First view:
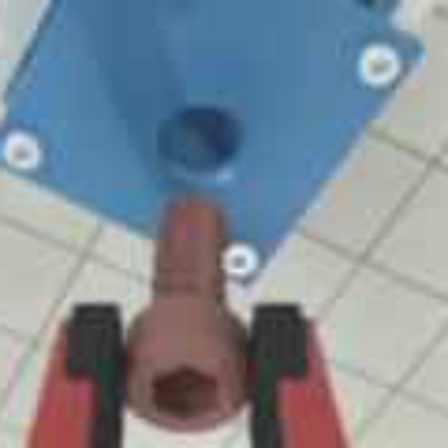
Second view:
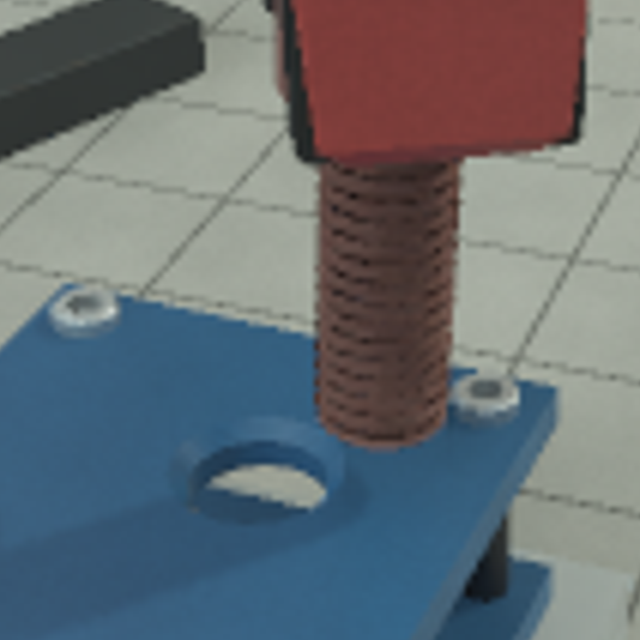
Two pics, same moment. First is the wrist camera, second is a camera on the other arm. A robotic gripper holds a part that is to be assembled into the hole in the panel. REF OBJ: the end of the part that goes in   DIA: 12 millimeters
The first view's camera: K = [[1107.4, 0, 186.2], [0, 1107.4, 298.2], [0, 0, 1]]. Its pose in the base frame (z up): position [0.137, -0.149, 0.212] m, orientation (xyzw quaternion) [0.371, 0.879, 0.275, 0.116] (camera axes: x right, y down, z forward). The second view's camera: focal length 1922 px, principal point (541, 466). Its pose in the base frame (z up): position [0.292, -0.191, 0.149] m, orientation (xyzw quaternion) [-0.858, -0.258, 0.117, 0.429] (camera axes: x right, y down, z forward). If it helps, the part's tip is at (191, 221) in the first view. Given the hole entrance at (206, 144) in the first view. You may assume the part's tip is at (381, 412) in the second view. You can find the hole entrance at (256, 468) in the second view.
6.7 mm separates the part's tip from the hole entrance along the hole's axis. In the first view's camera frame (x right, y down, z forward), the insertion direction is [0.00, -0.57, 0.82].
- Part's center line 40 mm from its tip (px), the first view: (186, 378)
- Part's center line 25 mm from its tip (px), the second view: (390, 165)
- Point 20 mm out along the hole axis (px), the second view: (240, 281)
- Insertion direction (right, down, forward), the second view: [-0.02, 0.80, 0.60]
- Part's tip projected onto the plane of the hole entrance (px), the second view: (383, 472)
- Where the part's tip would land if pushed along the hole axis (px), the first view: (191, 202)
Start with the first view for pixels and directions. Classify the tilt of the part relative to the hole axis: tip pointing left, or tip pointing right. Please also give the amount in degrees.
Right, 1 deg
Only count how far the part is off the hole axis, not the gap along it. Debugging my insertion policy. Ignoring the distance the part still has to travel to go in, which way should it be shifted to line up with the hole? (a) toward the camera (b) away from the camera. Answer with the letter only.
a
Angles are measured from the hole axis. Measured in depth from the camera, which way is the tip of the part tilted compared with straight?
Toward the camera
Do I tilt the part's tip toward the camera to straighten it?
No.
